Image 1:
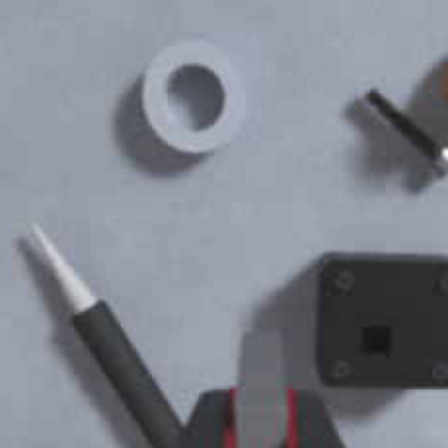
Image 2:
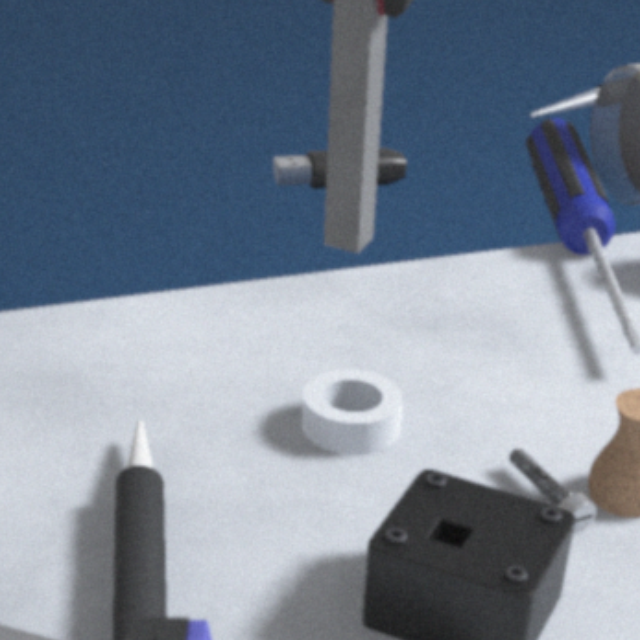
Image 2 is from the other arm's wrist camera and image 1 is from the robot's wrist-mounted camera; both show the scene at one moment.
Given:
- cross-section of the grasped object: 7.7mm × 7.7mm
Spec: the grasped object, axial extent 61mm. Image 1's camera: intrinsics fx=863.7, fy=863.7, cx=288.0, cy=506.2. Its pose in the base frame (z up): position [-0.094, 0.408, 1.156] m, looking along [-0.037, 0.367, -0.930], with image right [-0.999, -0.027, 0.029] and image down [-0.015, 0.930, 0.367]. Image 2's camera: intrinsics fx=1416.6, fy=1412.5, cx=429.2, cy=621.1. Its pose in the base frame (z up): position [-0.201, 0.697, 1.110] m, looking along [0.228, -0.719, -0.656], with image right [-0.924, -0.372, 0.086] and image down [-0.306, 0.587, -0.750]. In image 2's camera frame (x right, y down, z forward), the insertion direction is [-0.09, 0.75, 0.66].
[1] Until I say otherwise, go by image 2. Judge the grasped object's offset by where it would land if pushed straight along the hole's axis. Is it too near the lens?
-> No

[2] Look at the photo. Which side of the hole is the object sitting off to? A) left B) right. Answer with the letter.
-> A

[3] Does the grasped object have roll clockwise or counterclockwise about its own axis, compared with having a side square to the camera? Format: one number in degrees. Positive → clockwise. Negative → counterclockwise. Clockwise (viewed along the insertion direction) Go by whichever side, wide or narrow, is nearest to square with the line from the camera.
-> 22
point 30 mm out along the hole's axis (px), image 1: [391, 363]

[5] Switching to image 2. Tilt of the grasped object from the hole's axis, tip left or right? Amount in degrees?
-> 0 degrees

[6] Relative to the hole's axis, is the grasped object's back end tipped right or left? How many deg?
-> 0 degrees
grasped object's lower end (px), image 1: [260, 349]
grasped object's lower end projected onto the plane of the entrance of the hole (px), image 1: [260, 307]
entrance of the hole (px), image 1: [376, 341]
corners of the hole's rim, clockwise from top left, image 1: [363, 326], [391, 327], [389, 355], [361, 354]
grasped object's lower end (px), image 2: [348, 242]
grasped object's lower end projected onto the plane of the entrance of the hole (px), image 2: [336, 472]
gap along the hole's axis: 58.9 mm
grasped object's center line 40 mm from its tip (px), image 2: [358, 48]
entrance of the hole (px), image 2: [450, 532]

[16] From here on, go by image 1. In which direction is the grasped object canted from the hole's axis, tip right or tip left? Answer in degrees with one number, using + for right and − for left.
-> 0

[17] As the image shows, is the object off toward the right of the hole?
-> No

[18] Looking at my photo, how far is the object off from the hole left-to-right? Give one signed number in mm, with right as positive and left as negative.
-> -32.1 mm
